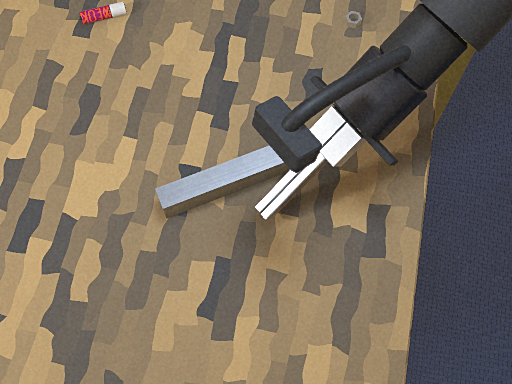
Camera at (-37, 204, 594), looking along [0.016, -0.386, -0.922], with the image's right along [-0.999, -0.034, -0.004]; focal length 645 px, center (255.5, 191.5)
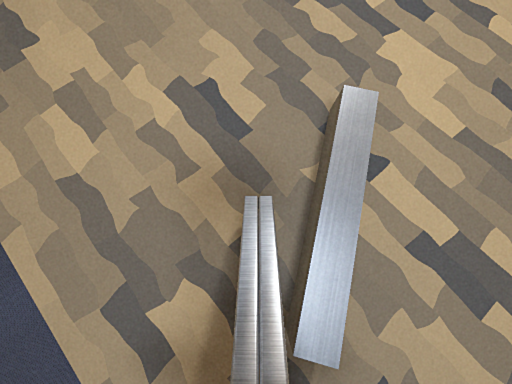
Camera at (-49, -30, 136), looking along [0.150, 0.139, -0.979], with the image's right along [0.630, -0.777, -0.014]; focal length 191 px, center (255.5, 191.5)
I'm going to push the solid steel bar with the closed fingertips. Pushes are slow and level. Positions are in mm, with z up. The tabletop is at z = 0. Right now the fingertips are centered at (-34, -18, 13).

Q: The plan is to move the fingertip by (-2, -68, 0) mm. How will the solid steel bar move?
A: It slides, and turns counterclockwise by about 25° (seen from above).

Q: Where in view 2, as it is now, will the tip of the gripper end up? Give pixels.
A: (344, 274)

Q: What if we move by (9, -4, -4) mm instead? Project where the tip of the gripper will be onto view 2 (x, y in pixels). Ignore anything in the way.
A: (271, 196)

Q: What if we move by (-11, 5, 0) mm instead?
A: (242, 210)

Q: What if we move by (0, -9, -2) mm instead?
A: (269, 211)

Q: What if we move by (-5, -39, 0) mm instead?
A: (302, 247)
